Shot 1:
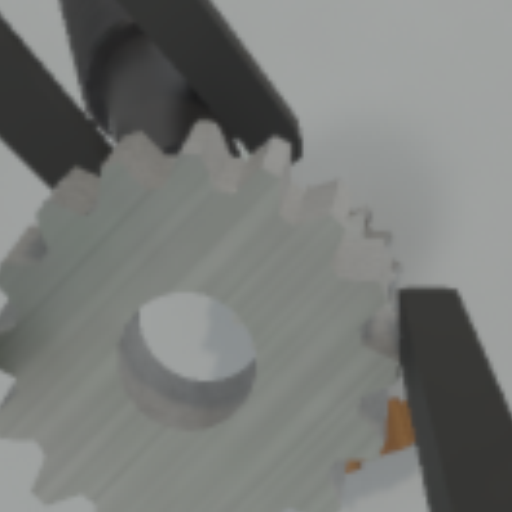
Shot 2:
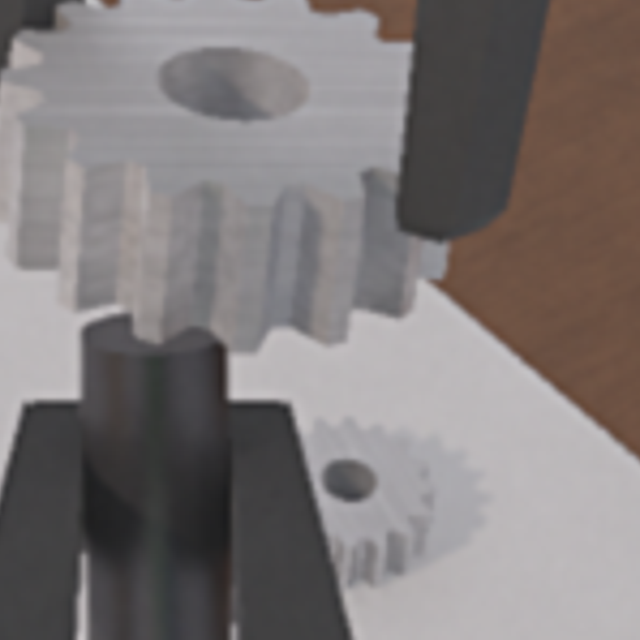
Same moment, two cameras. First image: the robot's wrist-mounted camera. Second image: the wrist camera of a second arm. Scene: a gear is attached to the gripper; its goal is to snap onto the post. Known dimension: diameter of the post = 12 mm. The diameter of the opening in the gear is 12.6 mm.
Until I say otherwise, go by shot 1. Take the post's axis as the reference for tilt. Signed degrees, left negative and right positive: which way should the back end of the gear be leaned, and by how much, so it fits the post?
+12°
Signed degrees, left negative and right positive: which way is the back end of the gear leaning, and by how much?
-12°
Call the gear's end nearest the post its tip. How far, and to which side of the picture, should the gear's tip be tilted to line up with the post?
12° to the left
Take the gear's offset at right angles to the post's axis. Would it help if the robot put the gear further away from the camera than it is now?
No
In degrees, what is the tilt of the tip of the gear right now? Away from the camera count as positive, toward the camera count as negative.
+14°
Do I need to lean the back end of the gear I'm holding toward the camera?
No.
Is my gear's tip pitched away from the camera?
Yes.
